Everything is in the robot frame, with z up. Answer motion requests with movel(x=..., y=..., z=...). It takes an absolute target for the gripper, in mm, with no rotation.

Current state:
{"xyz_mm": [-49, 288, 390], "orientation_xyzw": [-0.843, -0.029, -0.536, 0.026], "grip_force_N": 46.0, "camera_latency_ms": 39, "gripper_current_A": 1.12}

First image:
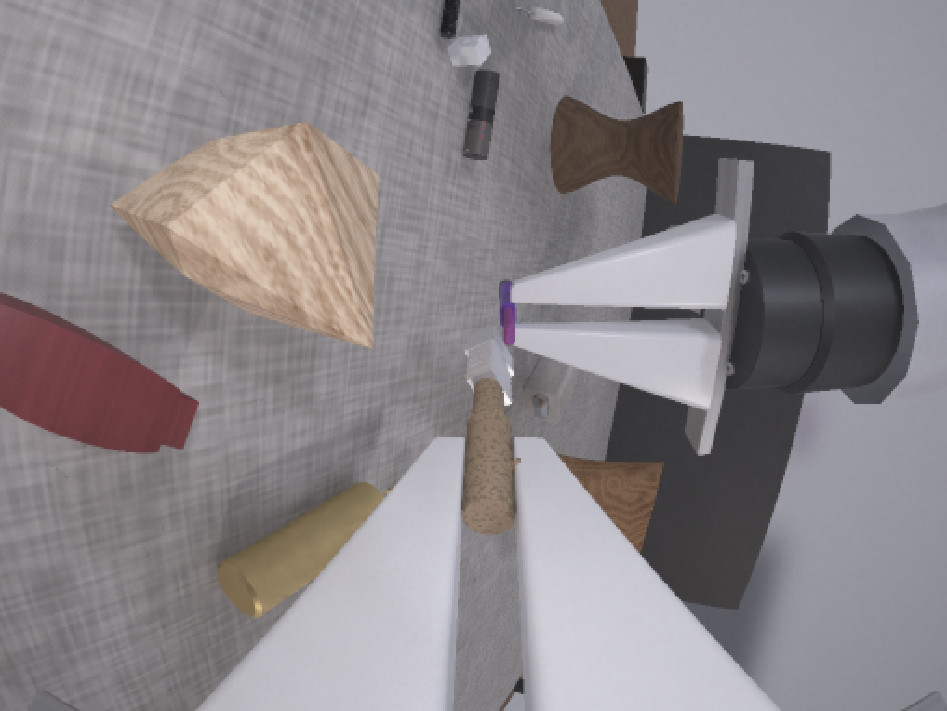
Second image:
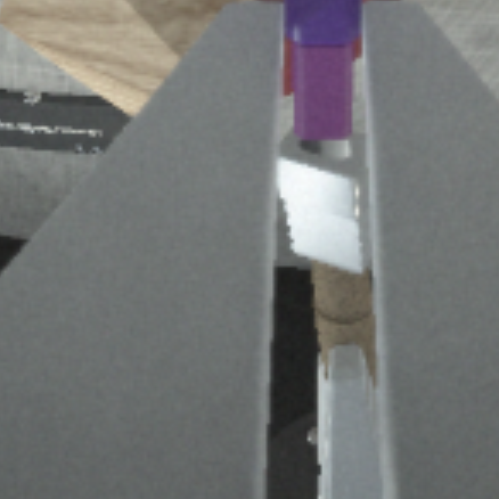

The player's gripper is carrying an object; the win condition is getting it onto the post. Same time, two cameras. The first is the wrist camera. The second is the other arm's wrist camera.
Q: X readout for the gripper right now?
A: -49 mm
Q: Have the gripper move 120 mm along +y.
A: movel(x=-49, y=408, z=390)
